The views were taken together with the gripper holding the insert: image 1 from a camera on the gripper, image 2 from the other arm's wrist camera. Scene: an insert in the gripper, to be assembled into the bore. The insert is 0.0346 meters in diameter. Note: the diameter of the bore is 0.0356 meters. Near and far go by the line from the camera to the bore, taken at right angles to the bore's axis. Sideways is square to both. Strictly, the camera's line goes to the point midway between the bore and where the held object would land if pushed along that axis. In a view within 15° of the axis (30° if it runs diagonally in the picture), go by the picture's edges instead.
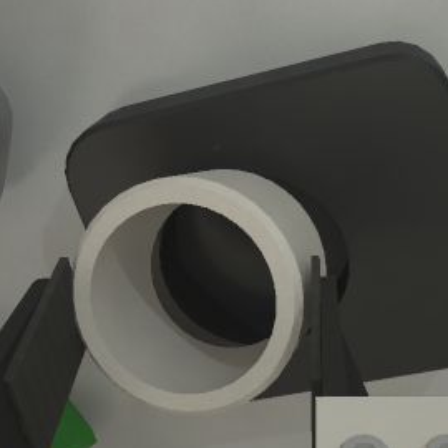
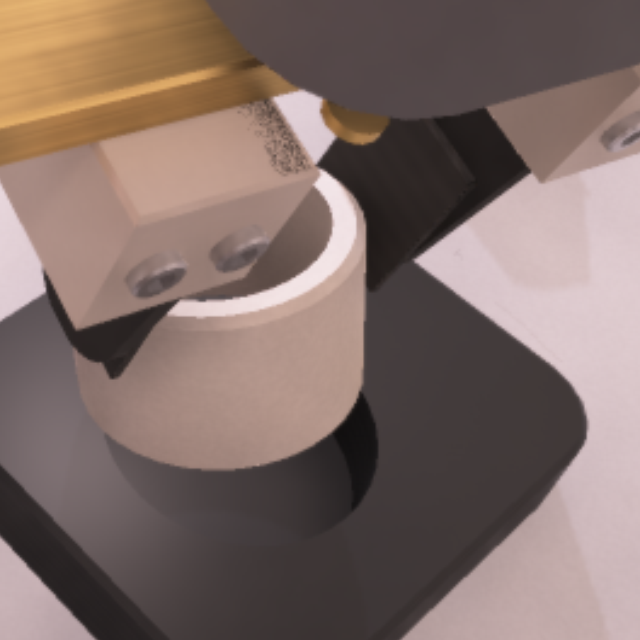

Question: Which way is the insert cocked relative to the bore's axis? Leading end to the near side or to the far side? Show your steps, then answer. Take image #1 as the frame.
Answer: Leading end at (226, 270)
20 mm back along its center line: (186, 296)
If it were straight, that would be at (200, 333)
The difference has a component of 26.2 px to the near side
At about 5.86 px/mm, that's 26.2 / 5.86 = 4.5 mm
Its tail end leans asin(4.5 / 20) = 13° that way, so its leading end points to the far side
Answer: Far side

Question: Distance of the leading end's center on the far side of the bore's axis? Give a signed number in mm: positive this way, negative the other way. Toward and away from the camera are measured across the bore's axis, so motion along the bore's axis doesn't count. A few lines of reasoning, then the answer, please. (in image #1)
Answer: Image #1: leading end at (226, 270), bore at (253, 264)
Image #2: leading end at (217, 366), bore at (239, 421)
Let g be the gap along the axis, d the offset away from image #1's camera, and s the offset to the right in image #1
s ≈ -4.2 mm
In image #1 it looks 2.3 mm out along the axis: 0.47 g + 0.88 d + 0.03 s = 2.3
In image #2 it looks 5.5 mm out along the axis: 0.59 g - 0.71 d + 0.39 s = 5.5
Solving: g = 9.4 mm, d = -2.3 mm
Answer: -2.3
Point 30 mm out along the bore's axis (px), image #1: (222, 357)
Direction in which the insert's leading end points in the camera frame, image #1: [0.17, -0.13, 0.98]
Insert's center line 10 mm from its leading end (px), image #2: (213, 304)
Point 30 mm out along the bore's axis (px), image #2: (293, 271)
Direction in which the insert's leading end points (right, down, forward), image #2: [0.15, 0.79, 0.60]
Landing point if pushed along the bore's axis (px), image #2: (203, 408)
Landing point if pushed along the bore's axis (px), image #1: (235, 246)
